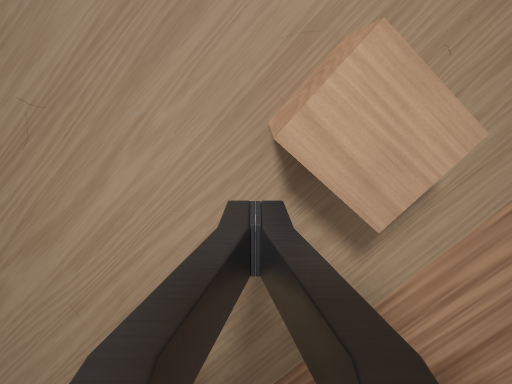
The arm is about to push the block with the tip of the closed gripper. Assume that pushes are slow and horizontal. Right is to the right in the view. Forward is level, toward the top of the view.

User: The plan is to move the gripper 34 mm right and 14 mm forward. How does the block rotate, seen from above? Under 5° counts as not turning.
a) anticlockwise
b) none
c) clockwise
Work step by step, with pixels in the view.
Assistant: The push goes from (255, 225) to (357, 186).
In the view, it goes mostly right.
The center of mass is at (360, 127). Projected to the push's height, it's at (372, 132).
The push's line passes below the center of mass.
Pushing right, below the center of mass, turns it counterclockwise.
Answer: a

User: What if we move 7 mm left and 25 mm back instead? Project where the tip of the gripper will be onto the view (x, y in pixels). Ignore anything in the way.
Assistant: (235, 287)

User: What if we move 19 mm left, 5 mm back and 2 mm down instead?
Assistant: (202, 237)

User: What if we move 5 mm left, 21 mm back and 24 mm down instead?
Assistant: (244, 247)
